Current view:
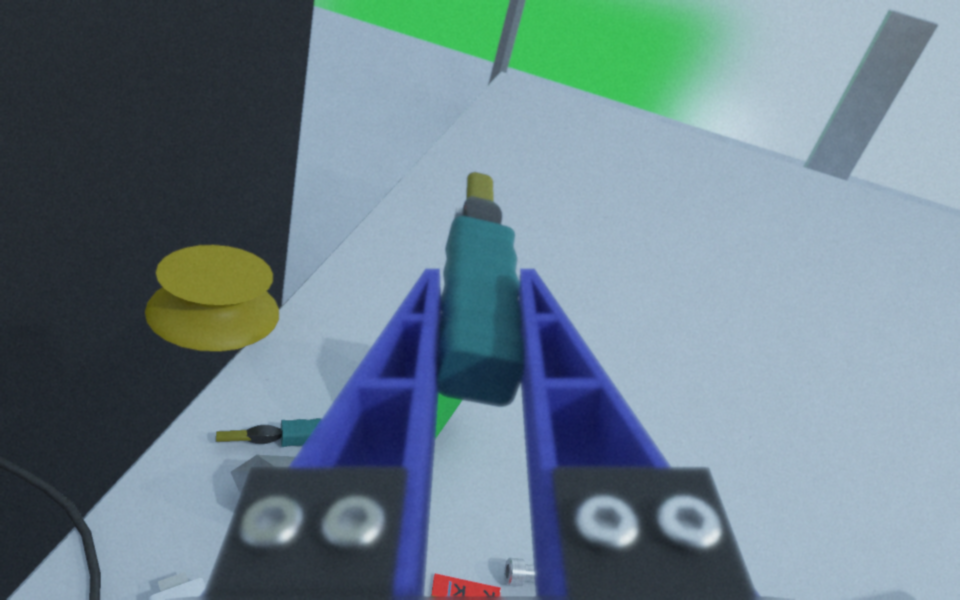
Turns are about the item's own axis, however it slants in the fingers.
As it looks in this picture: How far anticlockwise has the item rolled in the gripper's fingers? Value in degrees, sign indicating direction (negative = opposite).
-14
